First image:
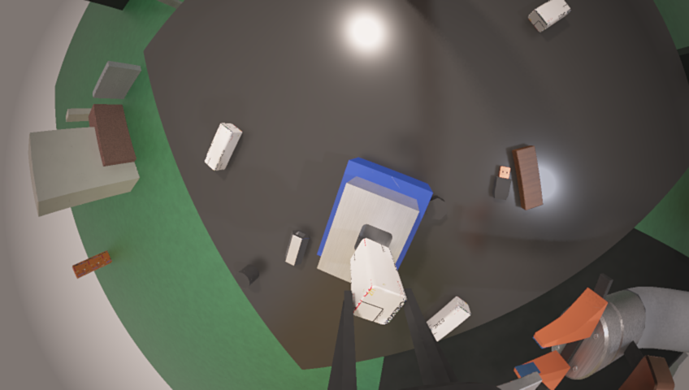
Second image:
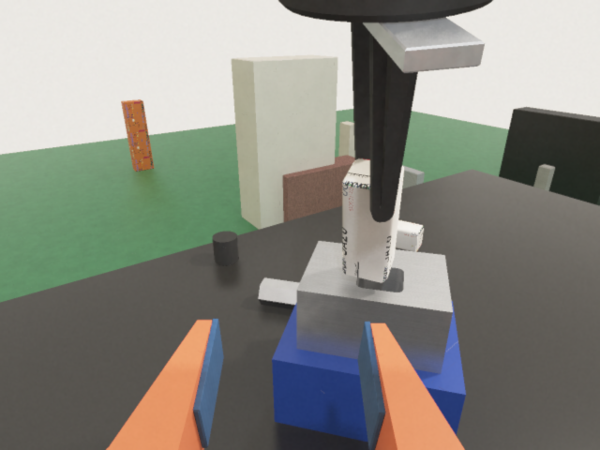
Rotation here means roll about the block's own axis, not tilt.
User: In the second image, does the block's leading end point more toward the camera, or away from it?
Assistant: away
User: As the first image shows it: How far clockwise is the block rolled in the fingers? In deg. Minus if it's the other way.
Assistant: 27
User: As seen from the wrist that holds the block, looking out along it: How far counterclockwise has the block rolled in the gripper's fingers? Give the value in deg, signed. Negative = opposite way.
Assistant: -27
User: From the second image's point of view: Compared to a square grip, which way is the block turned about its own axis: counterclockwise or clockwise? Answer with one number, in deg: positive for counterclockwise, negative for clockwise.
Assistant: -27
